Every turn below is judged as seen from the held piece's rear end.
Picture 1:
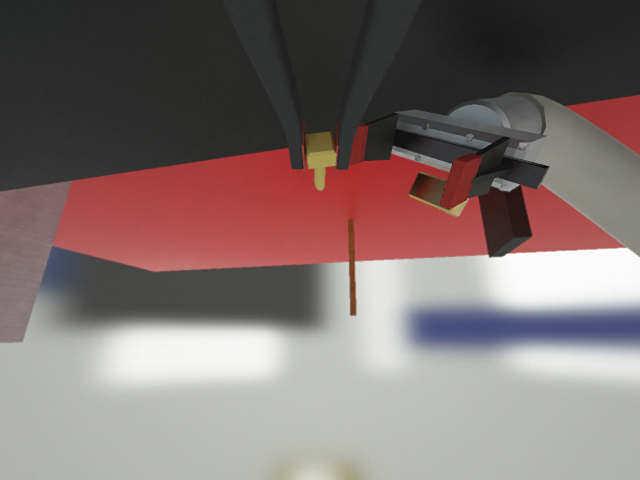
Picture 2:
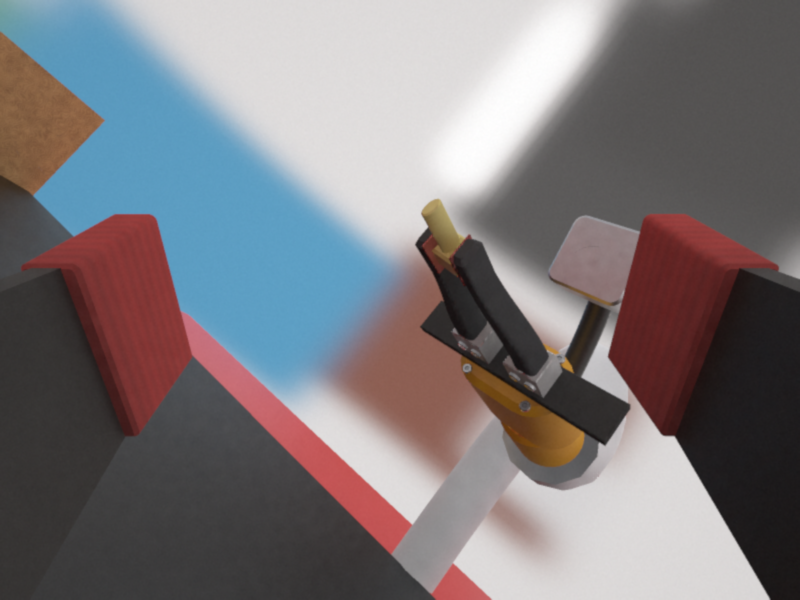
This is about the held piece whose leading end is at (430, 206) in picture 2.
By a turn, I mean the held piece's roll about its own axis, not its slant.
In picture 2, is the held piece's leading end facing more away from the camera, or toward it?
toward

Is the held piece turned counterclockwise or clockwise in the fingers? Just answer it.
counterclockwise
